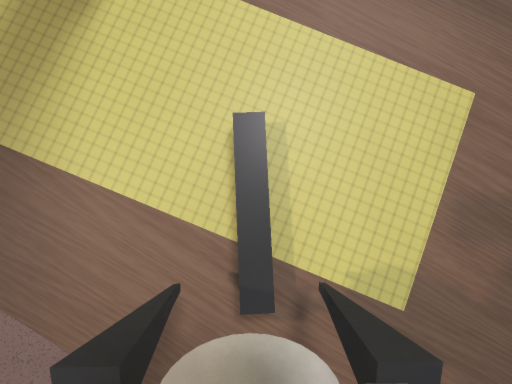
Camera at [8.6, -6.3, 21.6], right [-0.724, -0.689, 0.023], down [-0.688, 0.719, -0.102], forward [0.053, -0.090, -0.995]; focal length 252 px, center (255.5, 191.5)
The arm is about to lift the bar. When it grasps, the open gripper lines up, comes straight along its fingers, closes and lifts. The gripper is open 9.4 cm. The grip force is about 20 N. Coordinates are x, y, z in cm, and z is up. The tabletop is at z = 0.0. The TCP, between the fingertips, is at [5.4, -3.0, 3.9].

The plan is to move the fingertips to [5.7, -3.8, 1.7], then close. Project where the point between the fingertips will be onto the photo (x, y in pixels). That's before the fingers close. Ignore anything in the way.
[254, 267]

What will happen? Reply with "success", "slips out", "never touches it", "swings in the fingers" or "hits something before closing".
success

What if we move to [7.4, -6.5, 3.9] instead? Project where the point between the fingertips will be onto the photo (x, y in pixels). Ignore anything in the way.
[264, 226]

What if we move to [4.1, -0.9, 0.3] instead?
[243, 304]

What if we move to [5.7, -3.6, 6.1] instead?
[253, 285]

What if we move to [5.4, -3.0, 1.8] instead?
[250, 279]
